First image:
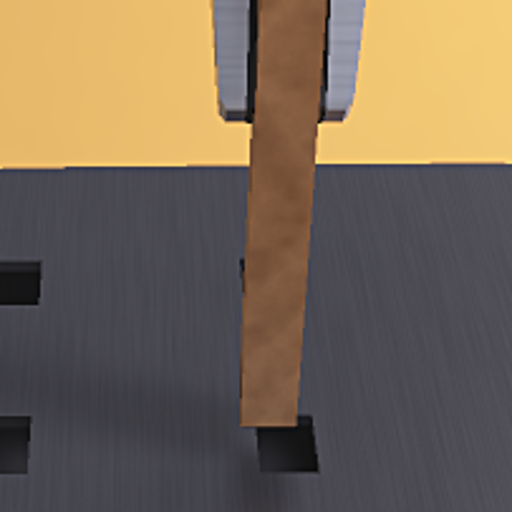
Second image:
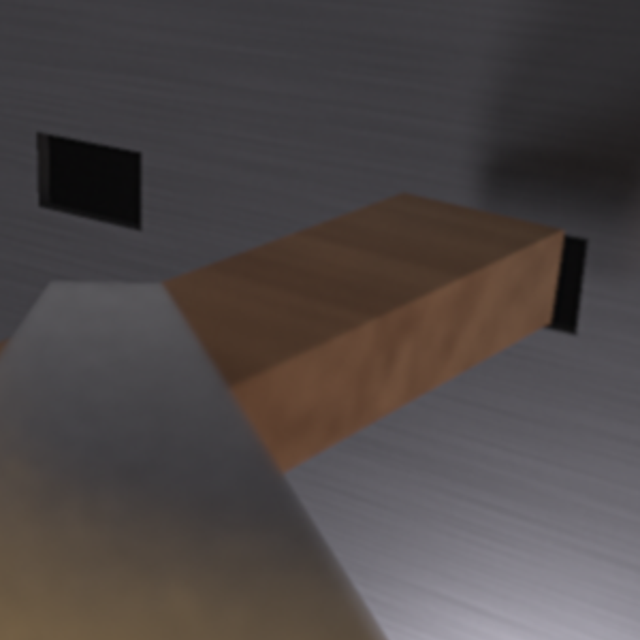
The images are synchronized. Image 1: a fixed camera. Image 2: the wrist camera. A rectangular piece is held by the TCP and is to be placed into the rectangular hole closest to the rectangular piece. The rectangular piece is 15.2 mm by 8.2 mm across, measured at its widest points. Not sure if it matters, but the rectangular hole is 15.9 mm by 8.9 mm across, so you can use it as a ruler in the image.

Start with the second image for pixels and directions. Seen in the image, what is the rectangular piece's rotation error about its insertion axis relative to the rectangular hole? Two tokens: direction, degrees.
clockwise 2
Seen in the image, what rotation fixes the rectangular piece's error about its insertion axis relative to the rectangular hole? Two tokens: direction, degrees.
anticlockwise 2
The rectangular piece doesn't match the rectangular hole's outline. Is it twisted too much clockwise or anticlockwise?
clockwise
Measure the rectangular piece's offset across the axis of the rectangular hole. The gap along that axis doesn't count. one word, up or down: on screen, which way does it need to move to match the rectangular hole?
down
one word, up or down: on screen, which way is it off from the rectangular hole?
up
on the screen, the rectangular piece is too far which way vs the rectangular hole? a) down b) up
b
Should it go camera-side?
No.
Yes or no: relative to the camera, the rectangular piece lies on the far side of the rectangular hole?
No
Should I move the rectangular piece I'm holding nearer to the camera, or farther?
I should move it farther.
